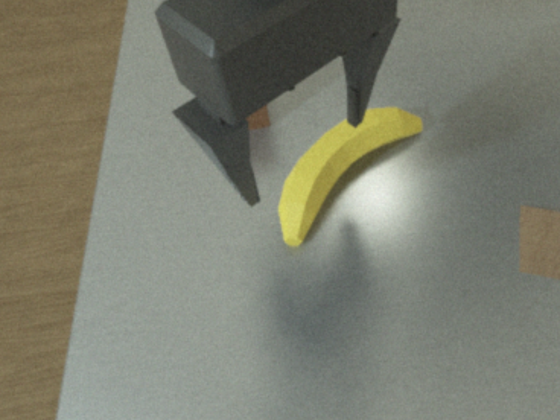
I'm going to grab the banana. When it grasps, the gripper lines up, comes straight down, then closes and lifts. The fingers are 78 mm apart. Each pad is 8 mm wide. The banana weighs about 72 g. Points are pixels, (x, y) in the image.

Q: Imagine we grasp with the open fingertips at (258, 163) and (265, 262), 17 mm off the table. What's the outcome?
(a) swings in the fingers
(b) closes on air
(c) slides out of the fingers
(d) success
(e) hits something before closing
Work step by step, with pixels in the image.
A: Way in: clear.
Between the pads: nothing. They close 10 mm to the side of it.
Answer: b
